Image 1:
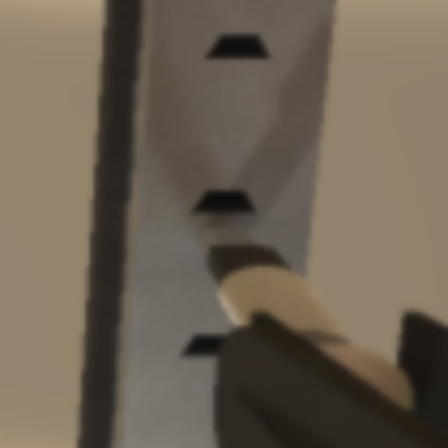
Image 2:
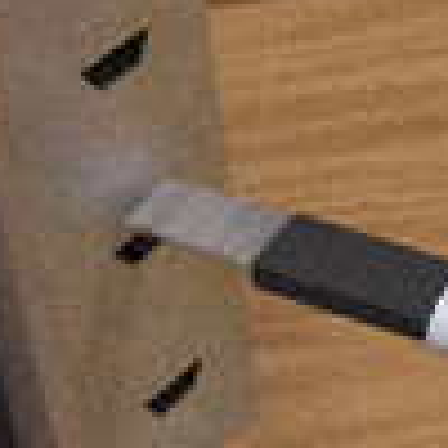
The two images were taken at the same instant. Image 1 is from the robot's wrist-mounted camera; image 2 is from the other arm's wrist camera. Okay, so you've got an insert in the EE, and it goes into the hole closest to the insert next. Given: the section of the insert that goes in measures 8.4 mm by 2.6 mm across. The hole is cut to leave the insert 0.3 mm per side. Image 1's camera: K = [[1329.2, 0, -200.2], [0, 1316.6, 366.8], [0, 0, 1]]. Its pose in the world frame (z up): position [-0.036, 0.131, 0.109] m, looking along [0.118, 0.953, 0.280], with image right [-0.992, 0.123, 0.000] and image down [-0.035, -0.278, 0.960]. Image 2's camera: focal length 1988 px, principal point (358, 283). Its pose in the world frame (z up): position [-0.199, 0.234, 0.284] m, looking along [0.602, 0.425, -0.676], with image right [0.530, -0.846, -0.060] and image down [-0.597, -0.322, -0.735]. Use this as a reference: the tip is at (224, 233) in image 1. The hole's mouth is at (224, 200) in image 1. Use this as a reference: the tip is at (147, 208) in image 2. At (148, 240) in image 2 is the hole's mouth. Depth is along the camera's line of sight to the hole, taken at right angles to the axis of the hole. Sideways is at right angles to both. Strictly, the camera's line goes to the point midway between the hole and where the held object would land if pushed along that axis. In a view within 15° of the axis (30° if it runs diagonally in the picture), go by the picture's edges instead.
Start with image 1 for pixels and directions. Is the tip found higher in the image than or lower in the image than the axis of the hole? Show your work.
Tip at (224, 233), hole at (224, 200)
Gap along the axis ≈ 0.8 mm
Pushed straight in, it lands at (222, 232)
Its miss has a component of 28.3 px down in the image
Scale that way ≈ 6.47 px/mm
Offset = 28.3 / 6.47 = 4.4 mm
=> lower
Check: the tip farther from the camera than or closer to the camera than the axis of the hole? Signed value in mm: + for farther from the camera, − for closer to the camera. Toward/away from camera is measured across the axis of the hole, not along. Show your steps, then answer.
Image 1: tip at (224, 233), hole at (224, 200)
Image 2: tip at (147, 208), hole at (148, 240)
Let g be the gap along the axis, d the offset away from image 1's camera, and s the offset downward in image 1
s ≈ 4.4 mm
In image 1 it looks 2.5 mm out along the axis: 0.34 g + 0.94 d - 0.03 s = 2.5
In image 2 it looks -1.7 mm out along the axis: 0.81 g - 0.53 d - 0.25 s = -1.7
Solving: g = 0.9 mm, d = 2.5 mm
=> 2.5
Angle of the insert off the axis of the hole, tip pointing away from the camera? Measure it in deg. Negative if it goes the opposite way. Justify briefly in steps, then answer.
Tip at (224, 233)
30 mm back along its center line: (254, 279)
If it were straight, that would be at (291, 272)
The difference has a component of 25.8 px closer to the camera
At about 6.94 px/mm, that's 25.8 / 6.94 = 3.7 mm
Its tail end leans asin(3.7 / 30) = 7° that way, so its tip points farther from the camera
=> 7
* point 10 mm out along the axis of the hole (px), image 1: (245, 211)
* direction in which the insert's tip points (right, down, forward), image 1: [0.16, -0.31, 0.94]
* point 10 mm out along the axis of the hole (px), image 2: (215, 275)
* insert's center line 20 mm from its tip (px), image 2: (305, 258)
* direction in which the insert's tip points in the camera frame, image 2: [-0.86, -0.28, 0.43]
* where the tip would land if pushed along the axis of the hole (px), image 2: (141, 205)
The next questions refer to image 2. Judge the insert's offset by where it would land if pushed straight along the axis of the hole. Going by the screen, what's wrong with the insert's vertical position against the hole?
It's high
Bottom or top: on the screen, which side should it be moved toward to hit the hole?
bottom
